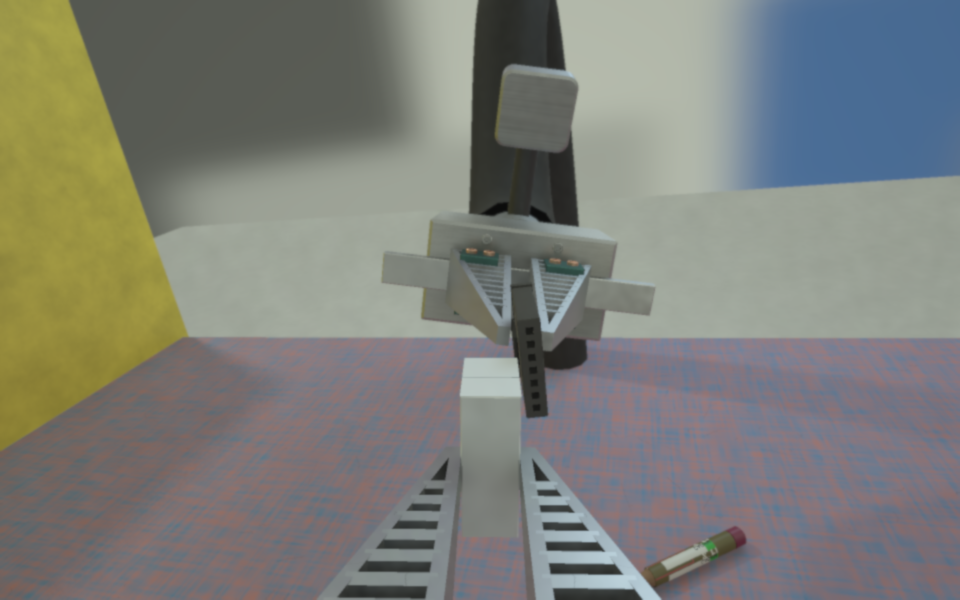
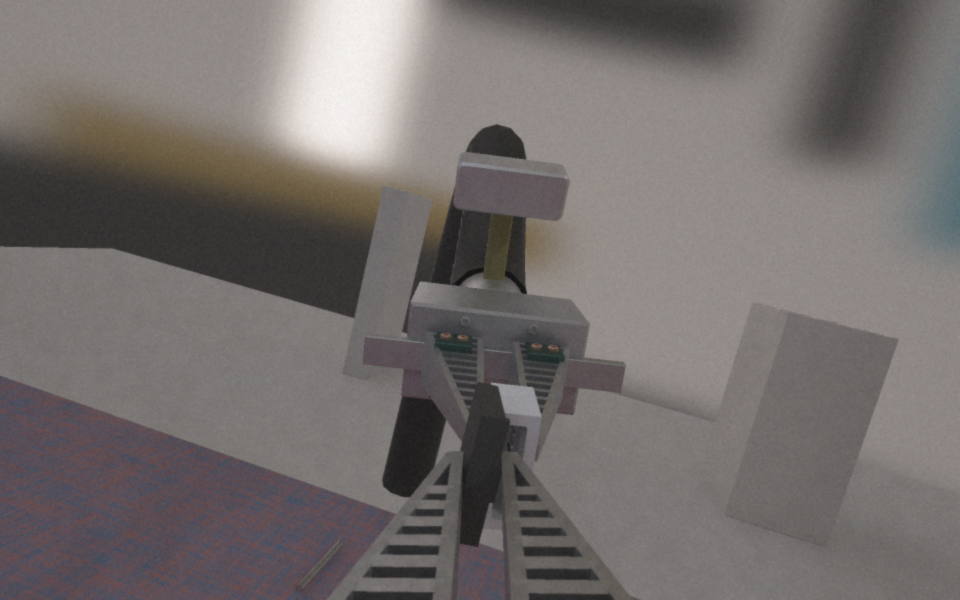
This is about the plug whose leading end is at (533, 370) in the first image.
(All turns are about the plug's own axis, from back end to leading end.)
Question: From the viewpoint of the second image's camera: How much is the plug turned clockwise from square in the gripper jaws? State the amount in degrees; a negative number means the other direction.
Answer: 13

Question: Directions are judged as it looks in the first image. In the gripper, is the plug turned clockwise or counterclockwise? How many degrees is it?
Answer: Counterclockwise, 13°

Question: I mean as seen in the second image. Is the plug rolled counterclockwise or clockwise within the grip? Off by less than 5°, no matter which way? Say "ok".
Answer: Clockwise

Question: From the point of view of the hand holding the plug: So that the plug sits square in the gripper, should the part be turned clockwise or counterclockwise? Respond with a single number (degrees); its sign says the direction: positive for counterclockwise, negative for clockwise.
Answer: 13

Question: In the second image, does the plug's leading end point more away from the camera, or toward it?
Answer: Away
